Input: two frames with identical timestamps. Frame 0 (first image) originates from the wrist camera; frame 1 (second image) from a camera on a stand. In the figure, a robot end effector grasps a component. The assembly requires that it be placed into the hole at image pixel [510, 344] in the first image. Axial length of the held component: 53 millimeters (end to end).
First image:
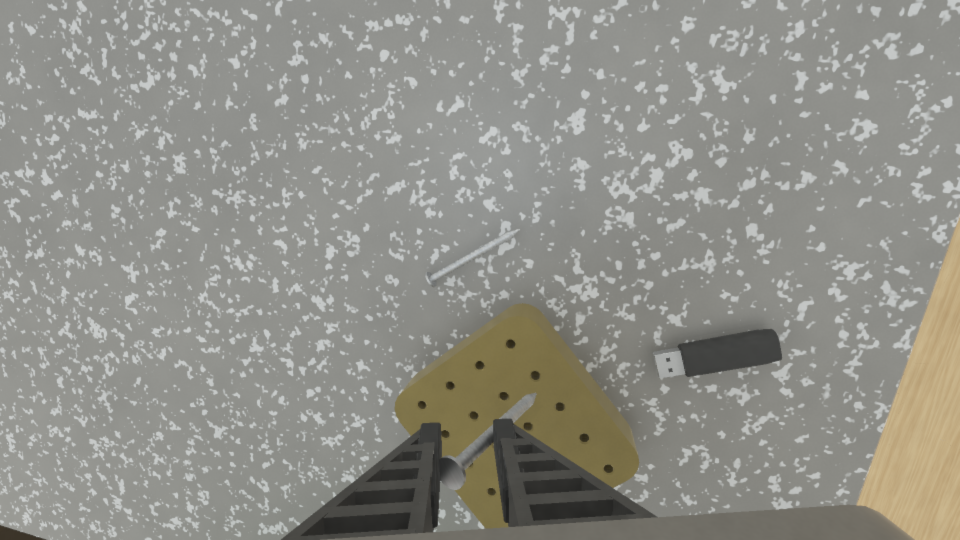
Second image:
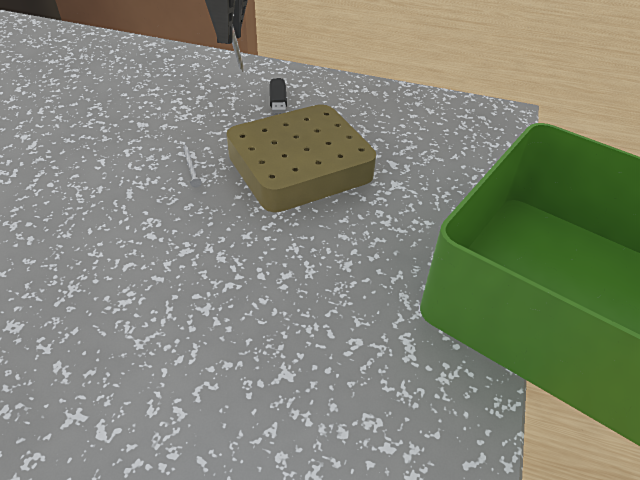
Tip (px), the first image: (535, 393)
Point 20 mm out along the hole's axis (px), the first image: (504, 361)
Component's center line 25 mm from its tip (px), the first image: (502, 424)
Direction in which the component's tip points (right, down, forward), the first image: [0.52, -0.14, 0.84]
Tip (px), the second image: (242, 71)
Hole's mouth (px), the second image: (242, 135)
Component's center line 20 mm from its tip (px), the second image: (237, 51)
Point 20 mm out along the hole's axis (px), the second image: (240, 113)
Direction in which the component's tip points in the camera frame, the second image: [0.07, 0.42, 0.90]
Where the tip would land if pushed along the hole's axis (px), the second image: (247, 125)
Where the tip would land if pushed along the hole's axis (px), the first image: (542, 345)

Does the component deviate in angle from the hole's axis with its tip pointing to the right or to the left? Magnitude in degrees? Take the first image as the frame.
Right, 20.3°

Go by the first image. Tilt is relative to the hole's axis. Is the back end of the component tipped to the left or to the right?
left

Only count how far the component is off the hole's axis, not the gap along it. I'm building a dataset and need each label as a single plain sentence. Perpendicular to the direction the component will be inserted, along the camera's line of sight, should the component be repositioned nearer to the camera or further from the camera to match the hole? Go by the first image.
It should be repositioned further from the camera.

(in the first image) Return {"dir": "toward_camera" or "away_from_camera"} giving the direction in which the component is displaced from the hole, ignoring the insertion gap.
{"dir": "toward_camera"}

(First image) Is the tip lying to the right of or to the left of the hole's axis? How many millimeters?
Right, 14 mm

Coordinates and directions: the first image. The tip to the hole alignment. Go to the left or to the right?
Left
